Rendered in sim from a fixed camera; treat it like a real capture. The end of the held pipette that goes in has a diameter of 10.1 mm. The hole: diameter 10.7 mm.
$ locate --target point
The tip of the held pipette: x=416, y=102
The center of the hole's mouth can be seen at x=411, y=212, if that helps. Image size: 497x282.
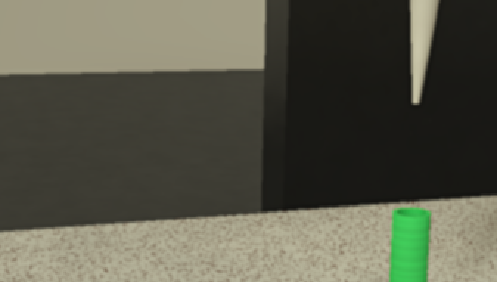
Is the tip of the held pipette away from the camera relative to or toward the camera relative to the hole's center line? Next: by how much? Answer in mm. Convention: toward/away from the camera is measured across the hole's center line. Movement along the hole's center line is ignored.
toward, 1 mm

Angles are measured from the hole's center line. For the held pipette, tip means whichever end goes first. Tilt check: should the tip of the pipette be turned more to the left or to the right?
right

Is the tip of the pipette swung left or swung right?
It's swung left.

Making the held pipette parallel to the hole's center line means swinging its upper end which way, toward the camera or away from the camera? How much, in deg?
away, 6.4°

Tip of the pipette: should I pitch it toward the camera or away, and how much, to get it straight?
Toward, 6.4°
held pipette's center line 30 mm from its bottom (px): x=423, y=19
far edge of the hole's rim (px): x=411, y=208
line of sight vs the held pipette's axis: 72.9°
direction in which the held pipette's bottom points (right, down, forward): [-0.11, 0.93, 0.34]
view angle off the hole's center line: 74.7°
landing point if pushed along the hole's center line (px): x=410, y=212
